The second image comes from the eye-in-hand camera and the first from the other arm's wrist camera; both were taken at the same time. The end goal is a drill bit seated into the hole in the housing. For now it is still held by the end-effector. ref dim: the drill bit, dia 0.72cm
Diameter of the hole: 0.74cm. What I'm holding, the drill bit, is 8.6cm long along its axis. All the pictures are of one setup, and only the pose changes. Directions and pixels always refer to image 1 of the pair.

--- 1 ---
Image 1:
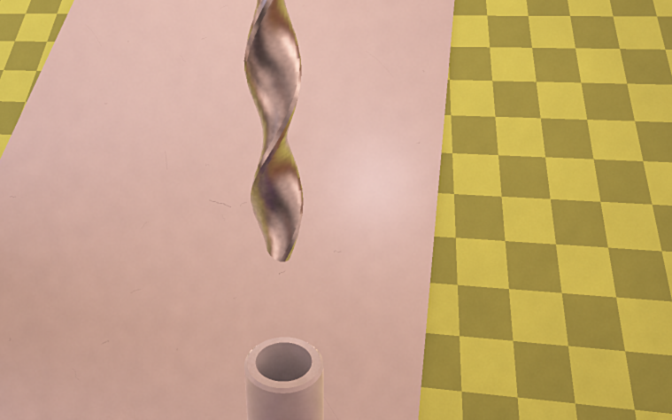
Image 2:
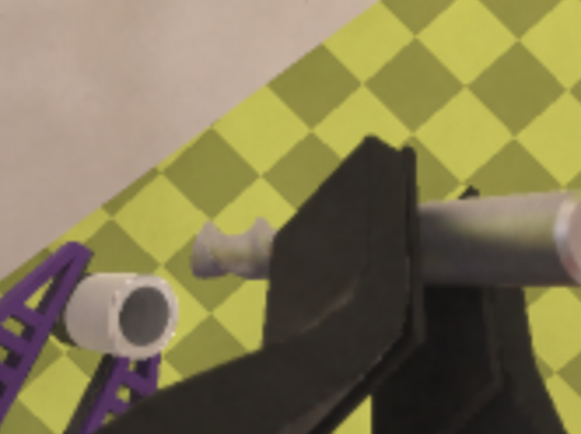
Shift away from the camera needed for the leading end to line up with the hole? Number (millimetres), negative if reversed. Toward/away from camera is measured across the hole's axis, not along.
-9

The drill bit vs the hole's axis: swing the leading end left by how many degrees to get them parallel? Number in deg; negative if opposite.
0

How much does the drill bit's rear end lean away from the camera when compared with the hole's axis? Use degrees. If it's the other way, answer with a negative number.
0

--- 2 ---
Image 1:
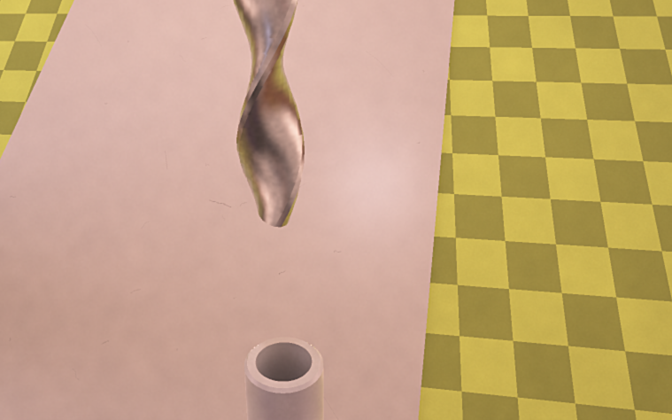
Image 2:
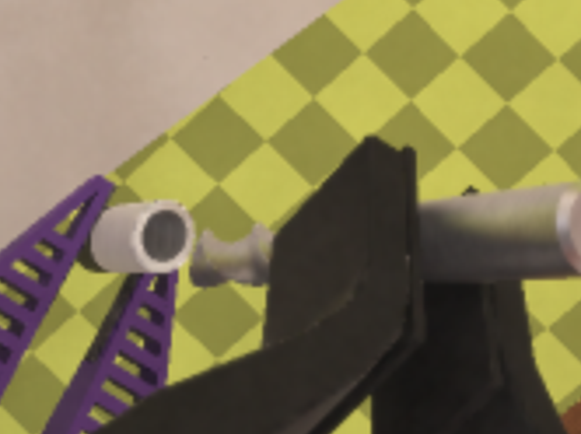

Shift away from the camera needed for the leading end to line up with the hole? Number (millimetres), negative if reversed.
4

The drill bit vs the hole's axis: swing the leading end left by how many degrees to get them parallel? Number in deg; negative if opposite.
0

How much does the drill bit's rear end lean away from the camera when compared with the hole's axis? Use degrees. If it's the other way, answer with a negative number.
1

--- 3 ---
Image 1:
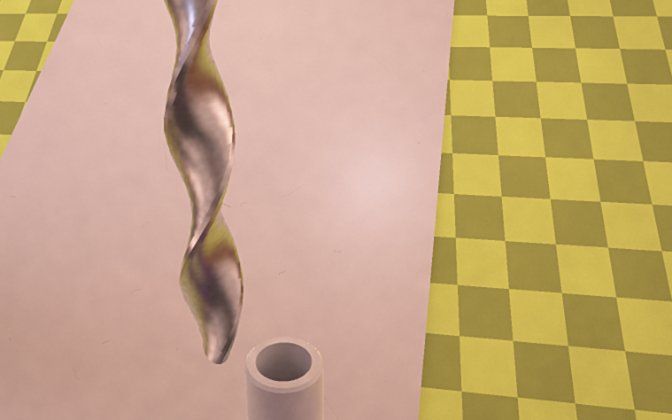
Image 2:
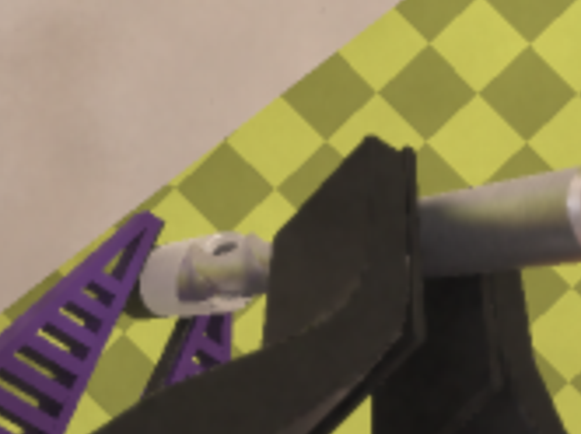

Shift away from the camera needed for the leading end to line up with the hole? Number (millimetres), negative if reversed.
4

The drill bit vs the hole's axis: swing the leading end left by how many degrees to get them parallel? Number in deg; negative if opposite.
0

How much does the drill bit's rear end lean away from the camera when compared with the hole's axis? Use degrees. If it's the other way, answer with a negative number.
0

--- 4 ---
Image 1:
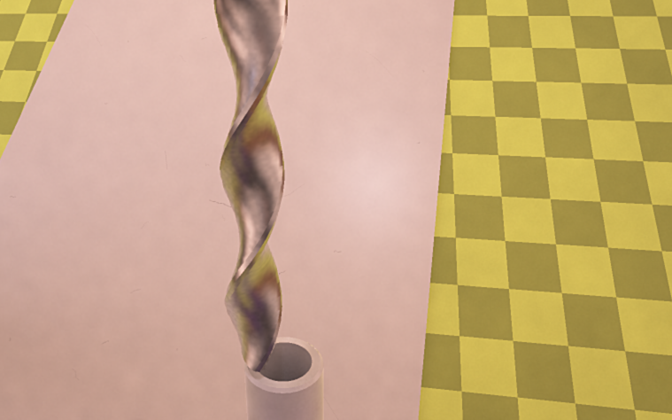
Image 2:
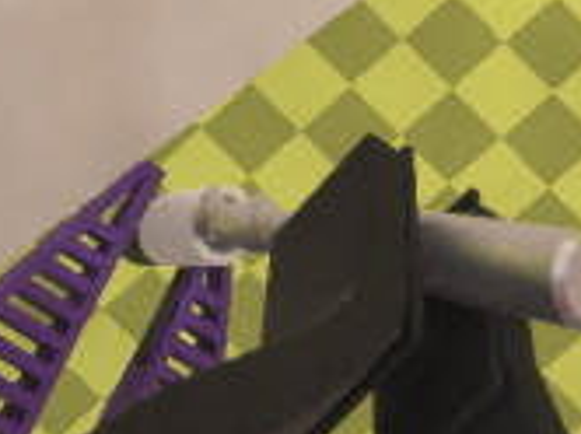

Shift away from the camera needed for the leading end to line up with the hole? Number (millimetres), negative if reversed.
0

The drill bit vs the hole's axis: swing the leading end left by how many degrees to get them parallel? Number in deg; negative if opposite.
-2

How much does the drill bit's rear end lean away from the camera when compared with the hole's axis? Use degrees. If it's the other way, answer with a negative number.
-5
